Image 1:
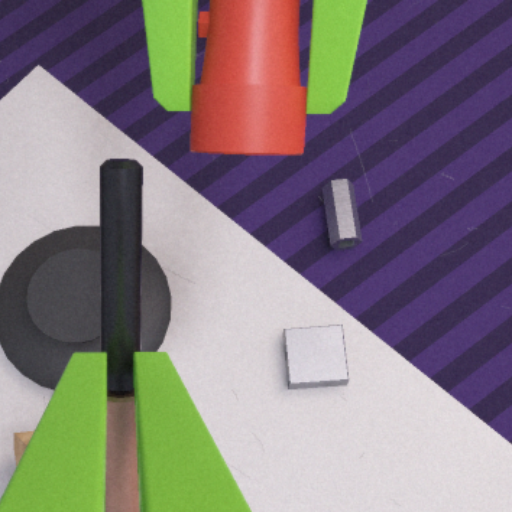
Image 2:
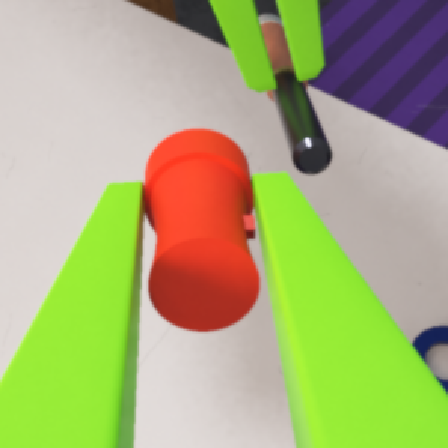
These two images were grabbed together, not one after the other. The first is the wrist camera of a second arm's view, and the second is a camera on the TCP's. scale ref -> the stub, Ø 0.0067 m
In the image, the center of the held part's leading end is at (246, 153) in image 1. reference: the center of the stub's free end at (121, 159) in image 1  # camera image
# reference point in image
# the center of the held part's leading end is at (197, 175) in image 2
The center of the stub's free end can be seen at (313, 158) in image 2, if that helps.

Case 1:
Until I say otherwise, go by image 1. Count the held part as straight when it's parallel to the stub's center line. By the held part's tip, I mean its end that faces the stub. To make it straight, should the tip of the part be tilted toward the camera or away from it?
The tip should be tilted 3° away from the camera.
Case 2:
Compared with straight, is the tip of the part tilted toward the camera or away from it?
The tip is tilted 3° toward the camera.
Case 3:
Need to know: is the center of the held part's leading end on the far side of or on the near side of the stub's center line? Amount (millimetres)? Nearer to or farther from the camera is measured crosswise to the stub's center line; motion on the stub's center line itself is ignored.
1.8 mm to the near side
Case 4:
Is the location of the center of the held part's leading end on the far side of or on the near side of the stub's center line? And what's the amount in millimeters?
1.8 mm to the near side
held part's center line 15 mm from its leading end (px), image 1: (252, 47)
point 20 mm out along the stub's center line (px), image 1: (122, 20)
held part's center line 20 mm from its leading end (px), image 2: (201, 236)
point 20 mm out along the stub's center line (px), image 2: (332, 211)
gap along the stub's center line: 1.5 mm
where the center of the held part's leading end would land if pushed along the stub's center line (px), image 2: (197, 172)
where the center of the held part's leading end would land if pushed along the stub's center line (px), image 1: (245, 163)
